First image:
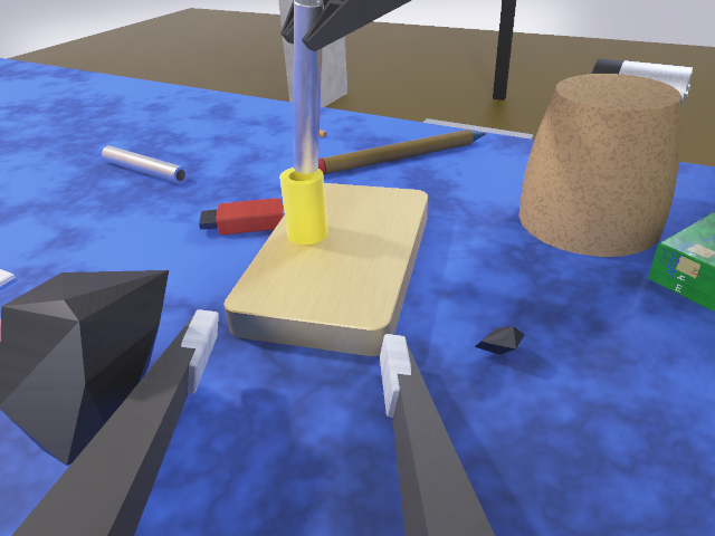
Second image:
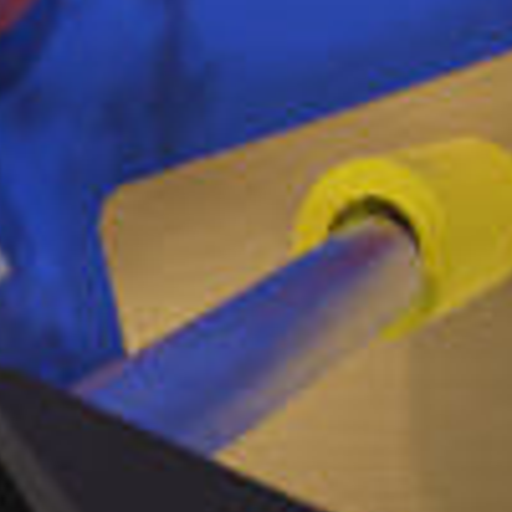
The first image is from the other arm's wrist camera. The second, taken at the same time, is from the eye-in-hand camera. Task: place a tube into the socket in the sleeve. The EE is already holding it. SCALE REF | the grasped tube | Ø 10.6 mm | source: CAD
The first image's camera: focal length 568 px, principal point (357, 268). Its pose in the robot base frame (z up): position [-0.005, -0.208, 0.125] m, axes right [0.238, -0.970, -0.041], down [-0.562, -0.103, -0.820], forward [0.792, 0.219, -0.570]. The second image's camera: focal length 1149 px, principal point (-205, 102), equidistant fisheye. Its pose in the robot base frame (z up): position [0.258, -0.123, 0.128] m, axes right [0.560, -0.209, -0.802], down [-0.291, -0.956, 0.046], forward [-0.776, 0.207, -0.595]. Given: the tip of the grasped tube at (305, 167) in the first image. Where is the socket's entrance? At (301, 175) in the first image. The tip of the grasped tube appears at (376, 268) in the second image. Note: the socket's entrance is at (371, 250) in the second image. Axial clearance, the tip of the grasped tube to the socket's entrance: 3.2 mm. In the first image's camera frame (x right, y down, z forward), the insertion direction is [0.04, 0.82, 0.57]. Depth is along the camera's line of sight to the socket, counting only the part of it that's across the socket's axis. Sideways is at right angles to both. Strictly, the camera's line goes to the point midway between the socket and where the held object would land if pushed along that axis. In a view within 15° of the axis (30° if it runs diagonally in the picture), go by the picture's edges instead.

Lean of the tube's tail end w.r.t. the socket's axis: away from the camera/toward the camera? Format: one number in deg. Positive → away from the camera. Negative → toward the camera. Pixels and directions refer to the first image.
-9
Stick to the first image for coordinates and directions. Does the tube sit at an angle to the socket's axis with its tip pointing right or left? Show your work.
Tip at (305, 167)
50 mm back along its center line: (308, 51)
If it were straight, that would be at (293, 45)
The difference has a component of 13.6 px right
At about 2.69 px/mm, that's 13.6 / 2.69 = 5.1 mm
Its tail end leans asin(5.1 / 50) = 6° that way, so its tip points left
Answer: Left
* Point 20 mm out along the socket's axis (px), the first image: (296, 130)
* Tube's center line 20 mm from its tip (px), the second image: (268, 343)
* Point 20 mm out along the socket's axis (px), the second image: (277, 284)
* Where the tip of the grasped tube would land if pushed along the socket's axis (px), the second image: (389, 263)
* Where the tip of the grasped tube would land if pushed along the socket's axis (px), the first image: (306, 173)
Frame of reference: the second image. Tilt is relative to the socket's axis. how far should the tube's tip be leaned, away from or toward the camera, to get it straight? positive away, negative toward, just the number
+7°
